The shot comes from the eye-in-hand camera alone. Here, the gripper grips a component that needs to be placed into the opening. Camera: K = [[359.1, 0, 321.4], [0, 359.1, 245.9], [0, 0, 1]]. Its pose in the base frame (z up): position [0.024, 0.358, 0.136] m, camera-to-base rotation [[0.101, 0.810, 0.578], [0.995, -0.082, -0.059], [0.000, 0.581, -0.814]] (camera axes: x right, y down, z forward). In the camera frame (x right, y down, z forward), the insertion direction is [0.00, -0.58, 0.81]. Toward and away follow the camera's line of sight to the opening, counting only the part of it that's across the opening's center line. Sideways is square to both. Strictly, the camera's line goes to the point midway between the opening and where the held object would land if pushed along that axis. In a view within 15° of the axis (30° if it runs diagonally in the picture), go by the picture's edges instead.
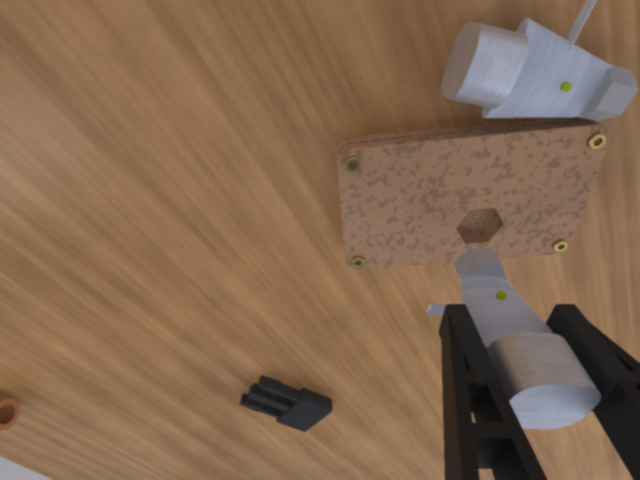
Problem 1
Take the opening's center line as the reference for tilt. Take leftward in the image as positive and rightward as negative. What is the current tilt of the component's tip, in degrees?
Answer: -2°

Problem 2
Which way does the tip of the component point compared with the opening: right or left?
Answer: Right
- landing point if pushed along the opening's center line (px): [458, 234]
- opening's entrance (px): [479, 226]

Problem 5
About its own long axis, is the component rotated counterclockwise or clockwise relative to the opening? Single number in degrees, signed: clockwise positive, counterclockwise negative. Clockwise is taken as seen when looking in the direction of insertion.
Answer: +10

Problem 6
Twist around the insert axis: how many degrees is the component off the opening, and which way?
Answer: 10°, clockwise
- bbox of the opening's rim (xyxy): [457, 207, 502, 243]

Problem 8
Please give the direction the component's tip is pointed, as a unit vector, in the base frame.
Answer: [-0.03, 0.02, -1.00]
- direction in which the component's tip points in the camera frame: [0.01, -0.60, 0.80]

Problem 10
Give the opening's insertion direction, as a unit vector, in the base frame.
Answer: [0.00, 0.00, -1.00]

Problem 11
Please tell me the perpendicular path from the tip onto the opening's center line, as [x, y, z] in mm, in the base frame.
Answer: [-2.9, 8.3, 0.0]
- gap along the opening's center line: 19.5 mm
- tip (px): [474, 263]
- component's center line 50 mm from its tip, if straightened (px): [542, 385]

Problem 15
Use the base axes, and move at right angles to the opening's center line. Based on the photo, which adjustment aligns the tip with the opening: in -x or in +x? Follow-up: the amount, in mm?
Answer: -x, 2.9 mm
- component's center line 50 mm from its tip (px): [538, 388]

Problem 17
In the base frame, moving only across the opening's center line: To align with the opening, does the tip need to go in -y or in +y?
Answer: +y
